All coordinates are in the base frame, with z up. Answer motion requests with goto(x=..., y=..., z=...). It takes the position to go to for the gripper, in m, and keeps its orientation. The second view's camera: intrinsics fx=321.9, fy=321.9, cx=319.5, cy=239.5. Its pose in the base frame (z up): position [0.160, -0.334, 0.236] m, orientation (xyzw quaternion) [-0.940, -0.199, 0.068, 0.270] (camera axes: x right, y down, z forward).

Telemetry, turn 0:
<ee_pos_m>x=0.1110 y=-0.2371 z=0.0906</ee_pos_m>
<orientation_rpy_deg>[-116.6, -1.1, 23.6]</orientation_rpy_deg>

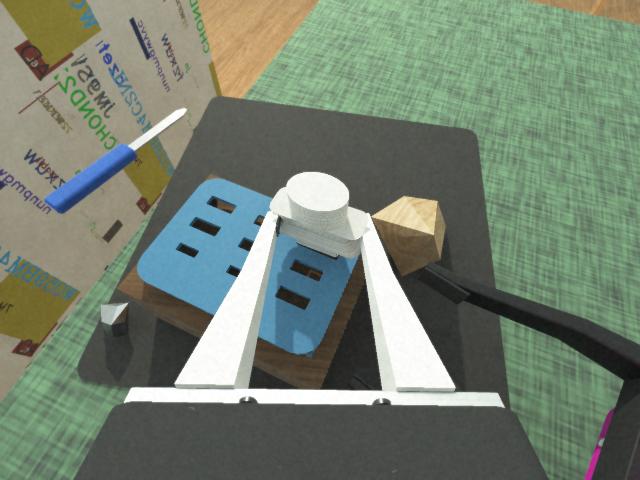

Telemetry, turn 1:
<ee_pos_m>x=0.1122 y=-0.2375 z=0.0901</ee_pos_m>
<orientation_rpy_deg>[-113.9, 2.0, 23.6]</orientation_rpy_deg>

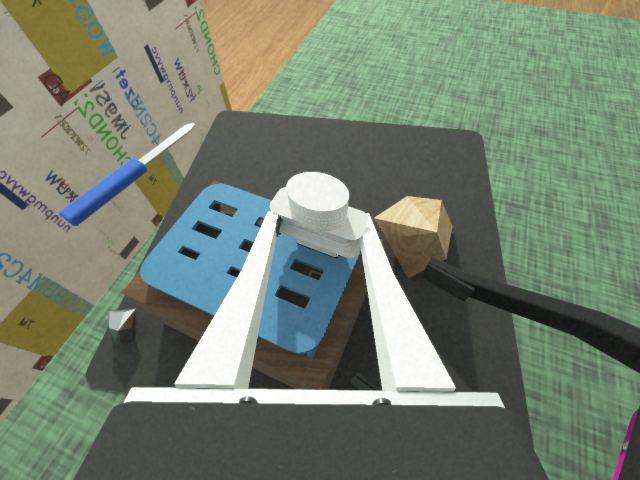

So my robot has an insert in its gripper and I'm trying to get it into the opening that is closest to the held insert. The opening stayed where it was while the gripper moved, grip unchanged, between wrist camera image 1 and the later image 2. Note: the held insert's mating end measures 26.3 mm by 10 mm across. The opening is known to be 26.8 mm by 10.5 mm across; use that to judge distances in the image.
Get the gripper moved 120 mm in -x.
goto(x=-0.0078, y=-0.2375, z=0.0901)
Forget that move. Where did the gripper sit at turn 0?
x=0.1110 y=-0.2371 z=0.0906
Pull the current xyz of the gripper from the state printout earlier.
x=0.1122 y=-0.2375 z=0.0901
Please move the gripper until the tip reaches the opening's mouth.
goto(x=0.1123, y=-0.2376, z=0.0899)
